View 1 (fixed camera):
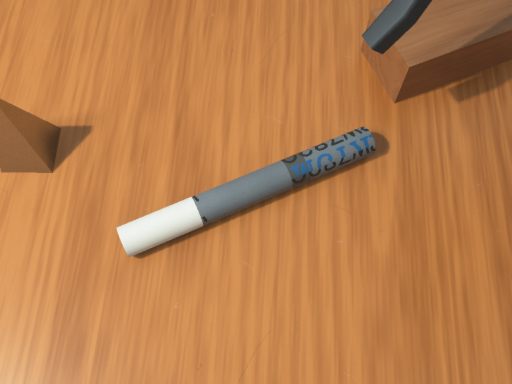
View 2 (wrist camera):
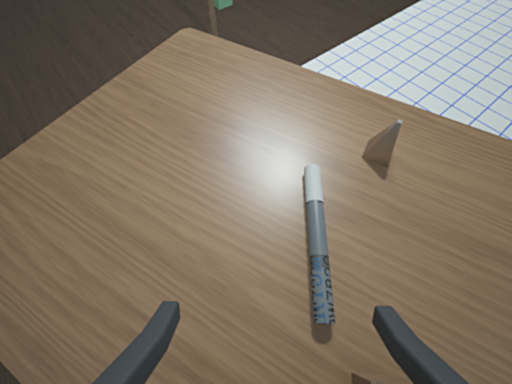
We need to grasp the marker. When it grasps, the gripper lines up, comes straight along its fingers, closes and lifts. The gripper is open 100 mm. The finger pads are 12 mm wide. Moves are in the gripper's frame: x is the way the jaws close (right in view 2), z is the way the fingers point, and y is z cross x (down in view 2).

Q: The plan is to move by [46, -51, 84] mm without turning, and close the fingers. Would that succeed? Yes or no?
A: No

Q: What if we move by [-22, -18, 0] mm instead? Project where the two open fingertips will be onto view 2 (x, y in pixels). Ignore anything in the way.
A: [132, 279] and [333, 283]
